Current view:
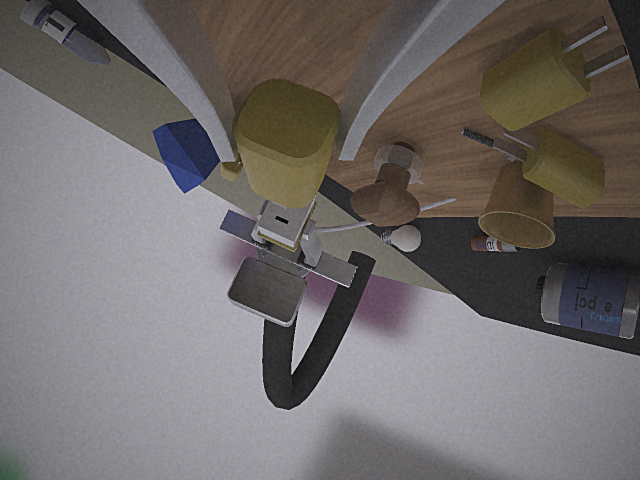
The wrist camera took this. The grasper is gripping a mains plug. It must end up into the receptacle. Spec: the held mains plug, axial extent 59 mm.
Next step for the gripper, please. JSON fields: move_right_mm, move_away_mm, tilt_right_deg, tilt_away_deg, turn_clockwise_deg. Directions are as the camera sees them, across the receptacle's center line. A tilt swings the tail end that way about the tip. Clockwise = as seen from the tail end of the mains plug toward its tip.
{"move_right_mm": 0.0, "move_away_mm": 0.0, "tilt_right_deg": 0, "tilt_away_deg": 0, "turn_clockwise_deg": 0}

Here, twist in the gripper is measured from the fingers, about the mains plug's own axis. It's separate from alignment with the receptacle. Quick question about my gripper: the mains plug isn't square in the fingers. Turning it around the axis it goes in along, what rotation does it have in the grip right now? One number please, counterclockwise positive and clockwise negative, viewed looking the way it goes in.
-25.5°

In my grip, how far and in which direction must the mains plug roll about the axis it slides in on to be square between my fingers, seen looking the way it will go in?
25.5° counterclockwise

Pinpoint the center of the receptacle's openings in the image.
(287, 208)

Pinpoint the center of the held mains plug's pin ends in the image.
(287, 191)

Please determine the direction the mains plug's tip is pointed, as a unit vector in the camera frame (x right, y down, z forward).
[-0.10, 0.17, 0.98]

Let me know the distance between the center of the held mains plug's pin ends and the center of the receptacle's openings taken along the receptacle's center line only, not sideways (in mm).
26.7 mm

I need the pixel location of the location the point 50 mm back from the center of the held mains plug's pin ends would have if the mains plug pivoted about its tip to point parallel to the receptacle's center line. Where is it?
(286, 132)

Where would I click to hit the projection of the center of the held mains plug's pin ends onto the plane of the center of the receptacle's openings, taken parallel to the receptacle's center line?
(287, 208)
